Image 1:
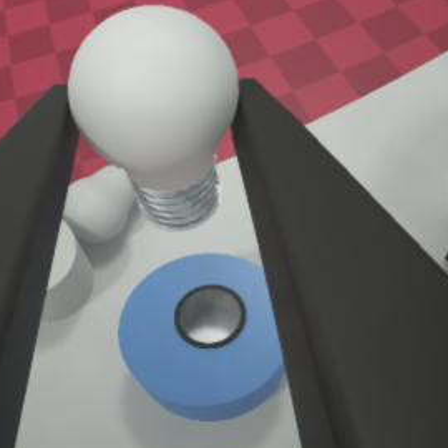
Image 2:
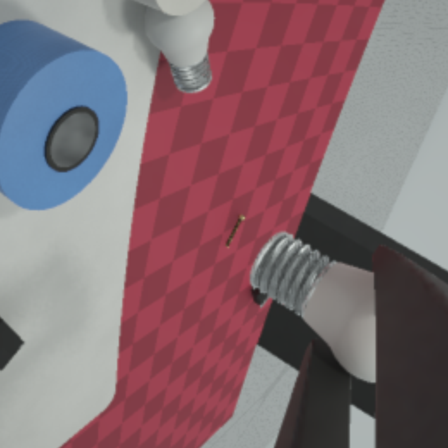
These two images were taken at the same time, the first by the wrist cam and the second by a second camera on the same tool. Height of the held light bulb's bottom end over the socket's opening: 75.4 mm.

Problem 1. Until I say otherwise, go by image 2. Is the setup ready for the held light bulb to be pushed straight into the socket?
Yes. It's lined up and straight, so push it straight in.
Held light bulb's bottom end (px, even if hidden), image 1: [179, 198]
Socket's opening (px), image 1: [209, 315]
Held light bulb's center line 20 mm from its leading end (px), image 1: [166, 142]
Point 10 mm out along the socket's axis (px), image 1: [207, 305]
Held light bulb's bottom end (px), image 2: [267, 258]
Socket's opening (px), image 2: [73, 140]
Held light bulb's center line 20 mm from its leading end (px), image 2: [332, 297]
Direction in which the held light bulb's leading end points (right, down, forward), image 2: [-0.85, -0.51, 0.17]
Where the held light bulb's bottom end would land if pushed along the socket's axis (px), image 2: [74, 139]
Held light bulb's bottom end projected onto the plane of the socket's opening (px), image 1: [209, 315]

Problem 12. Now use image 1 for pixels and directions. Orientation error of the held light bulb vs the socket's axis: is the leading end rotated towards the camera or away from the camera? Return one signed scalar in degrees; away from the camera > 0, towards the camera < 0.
0
